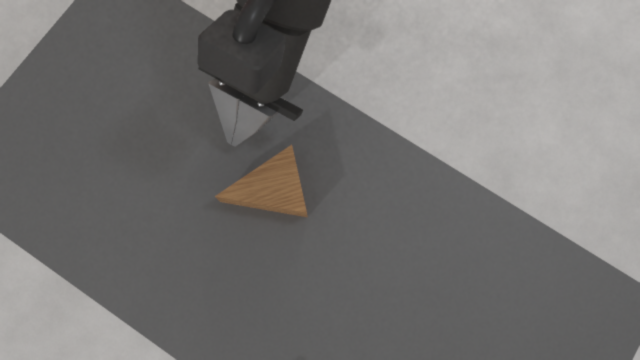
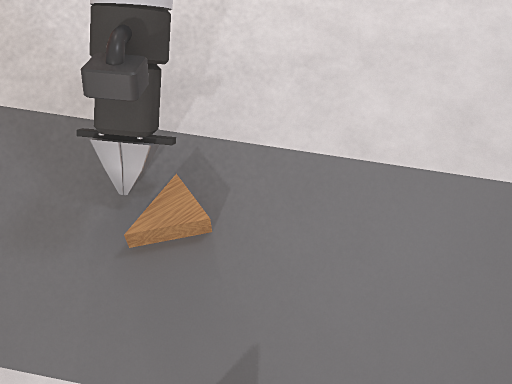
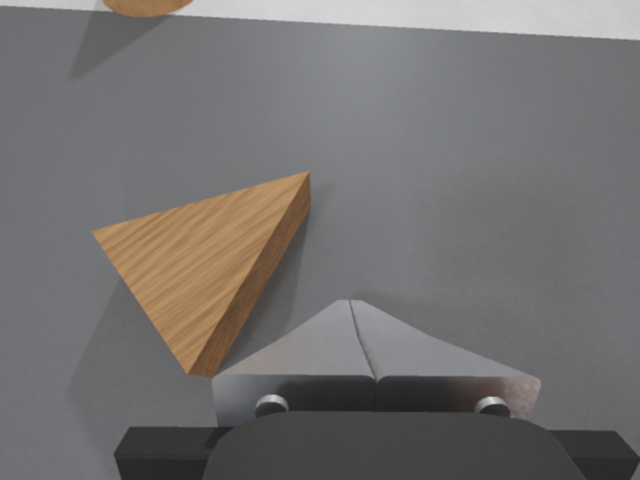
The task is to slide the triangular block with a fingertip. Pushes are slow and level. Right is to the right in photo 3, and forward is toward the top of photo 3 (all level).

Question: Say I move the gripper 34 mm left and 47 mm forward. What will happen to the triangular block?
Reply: It slides, and turns counterclockwise by about 25° (seen from above).

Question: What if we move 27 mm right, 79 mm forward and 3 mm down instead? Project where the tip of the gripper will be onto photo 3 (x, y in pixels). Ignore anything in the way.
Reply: (404, 129)
